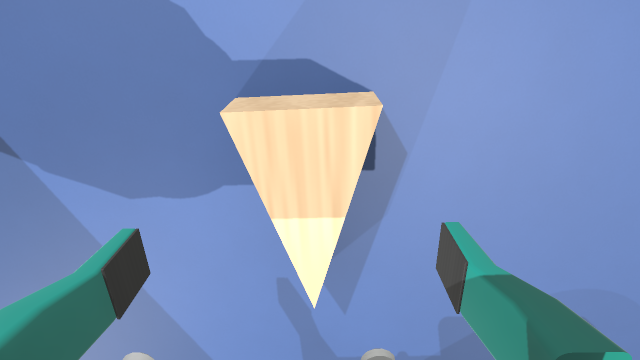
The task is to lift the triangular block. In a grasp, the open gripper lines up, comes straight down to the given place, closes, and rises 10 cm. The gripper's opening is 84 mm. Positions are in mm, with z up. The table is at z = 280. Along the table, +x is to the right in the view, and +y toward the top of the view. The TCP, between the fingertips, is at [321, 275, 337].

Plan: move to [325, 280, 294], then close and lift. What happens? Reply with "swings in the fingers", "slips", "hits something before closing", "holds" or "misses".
holds
